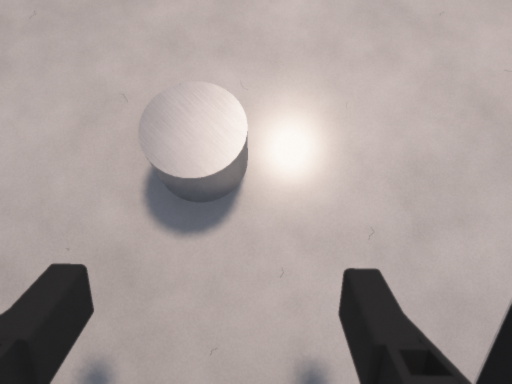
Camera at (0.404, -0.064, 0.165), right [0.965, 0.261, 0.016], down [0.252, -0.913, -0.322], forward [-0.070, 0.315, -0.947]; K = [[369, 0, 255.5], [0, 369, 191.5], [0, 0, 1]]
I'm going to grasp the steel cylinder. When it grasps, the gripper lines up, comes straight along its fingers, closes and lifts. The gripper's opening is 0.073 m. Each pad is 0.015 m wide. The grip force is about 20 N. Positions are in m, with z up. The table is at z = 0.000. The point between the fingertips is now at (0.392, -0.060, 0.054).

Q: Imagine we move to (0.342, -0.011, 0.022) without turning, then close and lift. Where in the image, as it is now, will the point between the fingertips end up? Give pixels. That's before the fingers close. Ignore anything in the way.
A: (143, 150)

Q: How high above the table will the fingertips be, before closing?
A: 0.022 m

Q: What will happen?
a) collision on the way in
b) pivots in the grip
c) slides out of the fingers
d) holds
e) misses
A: a
